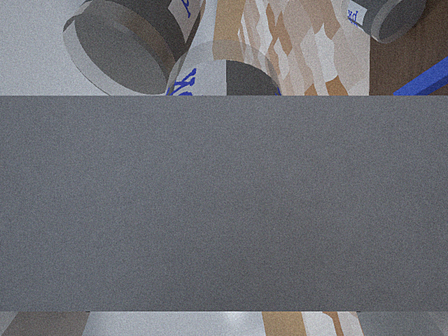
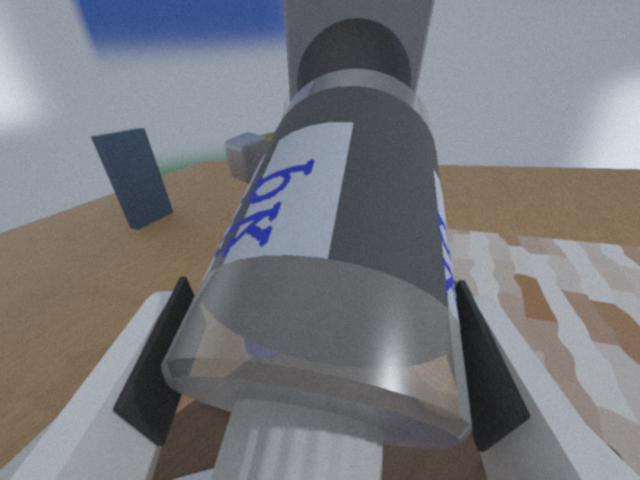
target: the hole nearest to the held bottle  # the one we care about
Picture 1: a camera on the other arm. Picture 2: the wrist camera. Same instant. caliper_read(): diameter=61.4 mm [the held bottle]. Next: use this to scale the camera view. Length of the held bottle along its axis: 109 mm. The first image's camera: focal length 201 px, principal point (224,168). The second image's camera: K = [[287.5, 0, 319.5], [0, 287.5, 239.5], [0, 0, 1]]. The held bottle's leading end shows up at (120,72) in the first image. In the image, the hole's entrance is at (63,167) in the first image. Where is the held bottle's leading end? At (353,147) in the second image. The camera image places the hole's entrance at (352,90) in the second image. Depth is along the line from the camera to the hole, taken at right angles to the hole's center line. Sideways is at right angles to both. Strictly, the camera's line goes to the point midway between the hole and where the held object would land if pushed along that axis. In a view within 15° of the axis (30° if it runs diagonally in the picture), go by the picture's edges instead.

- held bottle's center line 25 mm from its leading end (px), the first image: (135,46)
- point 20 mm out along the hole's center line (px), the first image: (82,133)
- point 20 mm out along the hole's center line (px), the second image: (355,99)
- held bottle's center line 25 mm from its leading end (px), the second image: (347,188)
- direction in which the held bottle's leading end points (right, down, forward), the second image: [0.17, -0.77, 0.61]
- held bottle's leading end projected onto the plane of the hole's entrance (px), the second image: (345,101)
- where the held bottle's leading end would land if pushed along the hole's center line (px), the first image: (72,162)
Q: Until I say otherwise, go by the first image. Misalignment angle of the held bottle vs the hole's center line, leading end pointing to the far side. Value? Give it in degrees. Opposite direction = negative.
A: 14
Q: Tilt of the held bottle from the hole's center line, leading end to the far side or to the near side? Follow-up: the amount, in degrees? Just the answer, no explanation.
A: far side, 14 degrees
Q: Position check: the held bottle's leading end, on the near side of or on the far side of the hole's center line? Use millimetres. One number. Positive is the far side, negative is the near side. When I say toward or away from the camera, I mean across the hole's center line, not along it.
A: -7
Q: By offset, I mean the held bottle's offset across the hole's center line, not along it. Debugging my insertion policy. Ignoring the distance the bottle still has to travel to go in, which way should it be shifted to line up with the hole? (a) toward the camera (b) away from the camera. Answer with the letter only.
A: b
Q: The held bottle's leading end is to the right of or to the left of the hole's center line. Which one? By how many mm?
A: right, 2 mm
